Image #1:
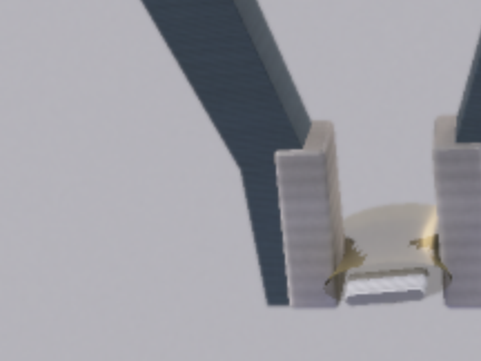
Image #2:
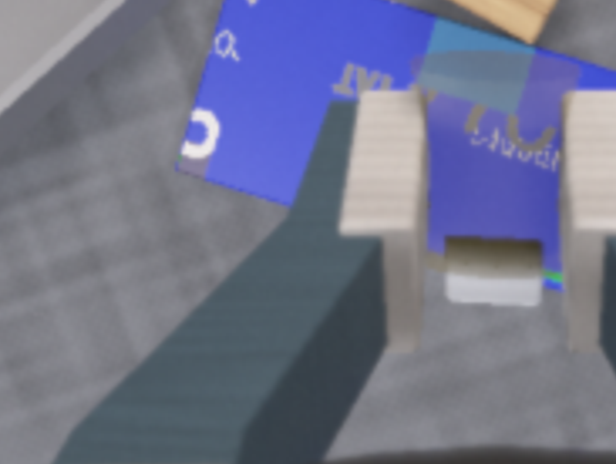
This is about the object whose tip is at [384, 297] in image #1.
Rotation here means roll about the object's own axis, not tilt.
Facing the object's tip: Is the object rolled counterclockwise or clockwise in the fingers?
counterclockwise
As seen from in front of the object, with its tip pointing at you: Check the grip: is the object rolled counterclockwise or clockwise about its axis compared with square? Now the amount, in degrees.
counterclockwise, 5 degrees
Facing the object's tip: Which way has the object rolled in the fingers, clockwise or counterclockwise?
counterclockwise
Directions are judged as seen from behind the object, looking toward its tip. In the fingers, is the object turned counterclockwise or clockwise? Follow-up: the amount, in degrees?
clockwise, 5 degrees
